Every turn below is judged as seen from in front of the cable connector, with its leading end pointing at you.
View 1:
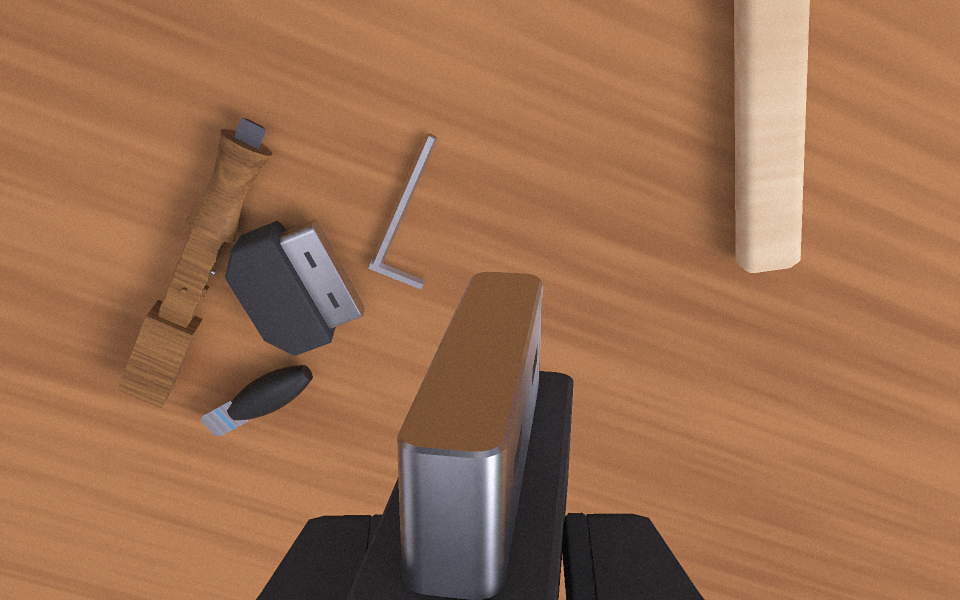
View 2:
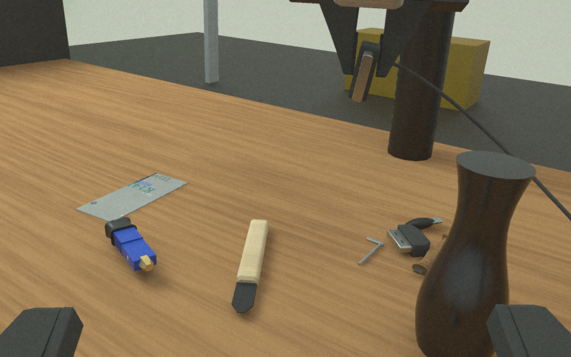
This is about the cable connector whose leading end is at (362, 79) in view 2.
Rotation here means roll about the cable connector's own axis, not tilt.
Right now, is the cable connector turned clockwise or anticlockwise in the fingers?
Clockwise

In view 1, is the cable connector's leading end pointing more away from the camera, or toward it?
Toward
